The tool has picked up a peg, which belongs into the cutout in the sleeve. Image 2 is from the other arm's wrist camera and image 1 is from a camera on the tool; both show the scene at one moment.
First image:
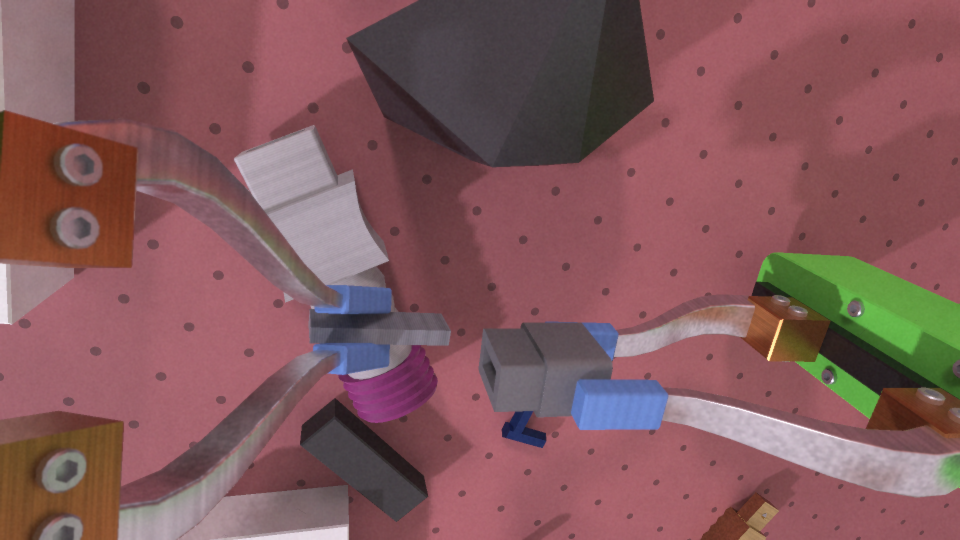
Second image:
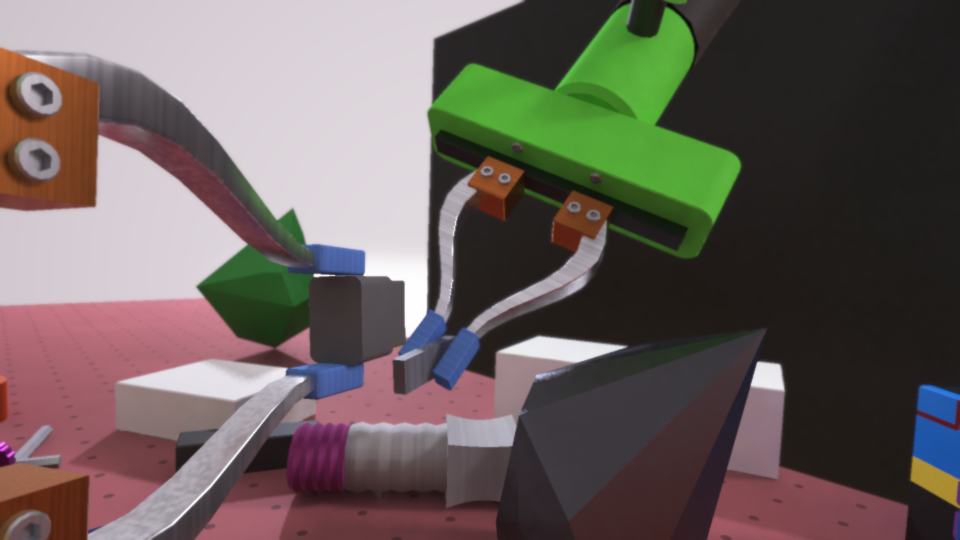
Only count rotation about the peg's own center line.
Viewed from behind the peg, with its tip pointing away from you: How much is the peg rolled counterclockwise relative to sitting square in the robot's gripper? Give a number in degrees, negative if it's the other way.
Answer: -23

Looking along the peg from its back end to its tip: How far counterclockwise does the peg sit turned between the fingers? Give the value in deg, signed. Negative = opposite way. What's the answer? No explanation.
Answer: -23

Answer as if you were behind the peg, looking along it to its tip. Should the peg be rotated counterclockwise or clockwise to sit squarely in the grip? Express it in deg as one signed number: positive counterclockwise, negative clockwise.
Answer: 23
